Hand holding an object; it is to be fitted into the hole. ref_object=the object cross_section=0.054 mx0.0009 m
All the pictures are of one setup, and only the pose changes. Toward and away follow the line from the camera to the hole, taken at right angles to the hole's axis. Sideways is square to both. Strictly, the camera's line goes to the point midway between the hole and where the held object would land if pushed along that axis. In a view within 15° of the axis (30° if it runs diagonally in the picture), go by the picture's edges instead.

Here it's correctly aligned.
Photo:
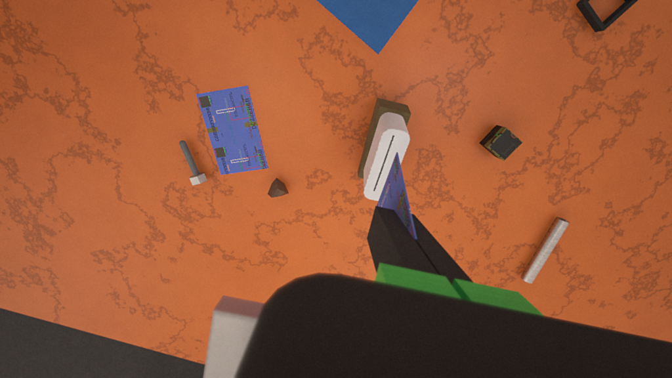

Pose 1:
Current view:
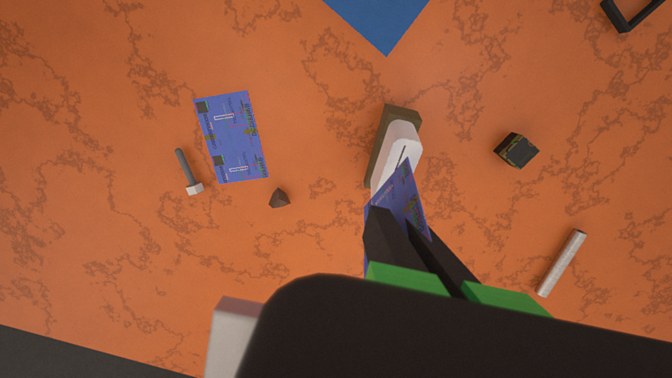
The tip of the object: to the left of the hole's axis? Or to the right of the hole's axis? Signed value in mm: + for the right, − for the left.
-7.0

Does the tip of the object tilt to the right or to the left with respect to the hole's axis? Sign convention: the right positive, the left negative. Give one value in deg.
0.0

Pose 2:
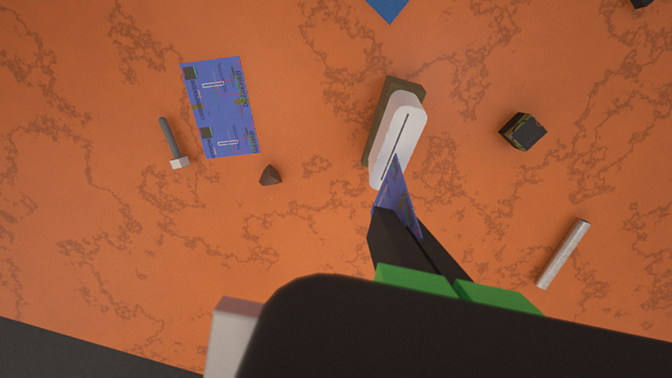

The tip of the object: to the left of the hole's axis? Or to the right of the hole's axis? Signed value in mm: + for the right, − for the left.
-11.7

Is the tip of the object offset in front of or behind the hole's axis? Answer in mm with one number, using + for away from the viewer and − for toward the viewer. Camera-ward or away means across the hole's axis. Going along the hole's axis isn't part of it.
23.7

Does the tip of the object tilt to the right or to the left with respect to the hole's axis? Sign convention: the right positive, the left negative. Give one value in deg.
-2.4

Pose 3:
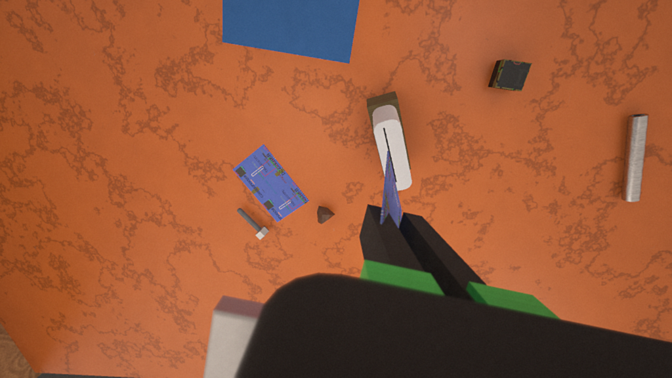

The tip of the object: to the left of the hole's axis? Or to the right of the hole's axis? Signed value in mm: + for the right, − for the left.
0.2

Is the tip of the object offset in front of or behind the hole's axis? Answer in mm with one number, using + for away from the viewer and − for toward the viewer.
0.0

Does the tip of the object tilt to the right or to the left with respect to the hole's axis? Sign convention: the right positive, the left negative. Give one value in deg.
6.8

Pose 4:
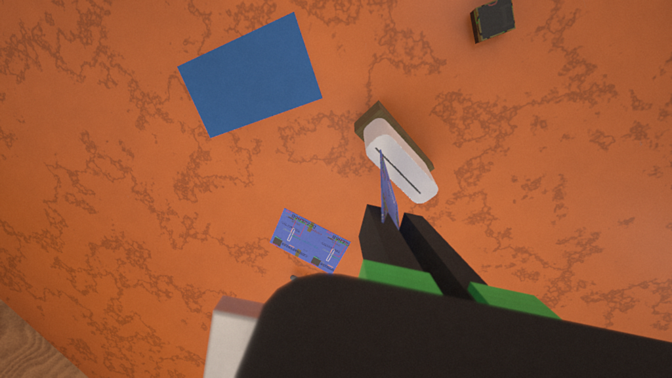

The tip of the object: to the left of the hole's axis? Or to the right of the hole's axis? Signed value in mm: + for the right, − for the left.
-8.4

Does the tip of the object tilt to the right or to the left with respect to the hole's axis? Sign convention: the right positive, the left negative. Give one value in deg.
6.5
